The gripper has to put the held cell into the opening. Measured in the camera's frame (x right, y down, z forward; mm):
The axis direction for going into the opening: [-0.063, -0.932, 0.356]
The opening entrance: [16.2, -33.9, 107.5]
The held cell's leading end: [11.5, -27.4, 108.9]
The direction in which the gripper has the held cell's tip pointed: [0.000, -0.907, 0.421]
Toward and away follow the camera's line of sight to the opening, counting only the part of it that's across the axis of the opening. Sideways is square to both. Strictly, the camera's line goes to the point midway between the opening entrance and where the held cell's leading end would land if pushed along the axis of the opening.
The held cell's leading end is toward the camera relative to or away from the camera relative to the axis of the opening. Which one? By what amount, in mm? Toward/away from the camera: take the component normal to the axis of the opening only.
Away, 2.6 mm

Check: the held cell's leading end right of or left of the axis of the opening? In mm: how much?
Left, 5.7 mm

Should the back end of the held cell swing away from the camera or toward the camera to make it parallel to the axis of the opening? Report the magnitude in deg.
Away, 5°

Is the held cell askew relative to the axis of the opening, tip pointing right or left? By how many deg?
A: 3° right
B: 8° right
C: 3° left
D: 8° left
A
